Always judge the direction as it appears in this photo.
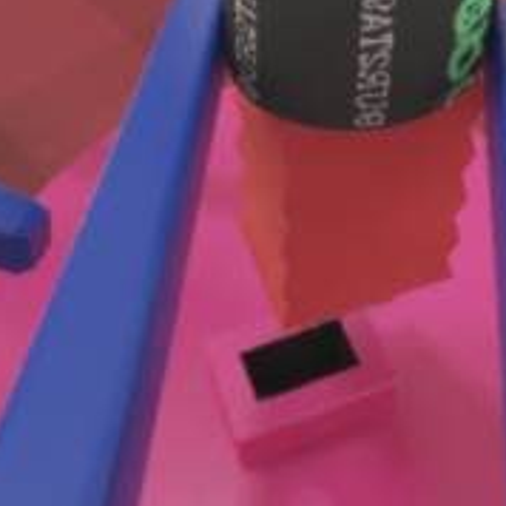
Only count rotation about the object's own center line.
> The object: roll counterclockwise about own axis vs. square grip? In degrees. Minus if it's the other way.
25

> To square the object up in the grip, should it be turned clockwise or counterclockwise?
Clockwise
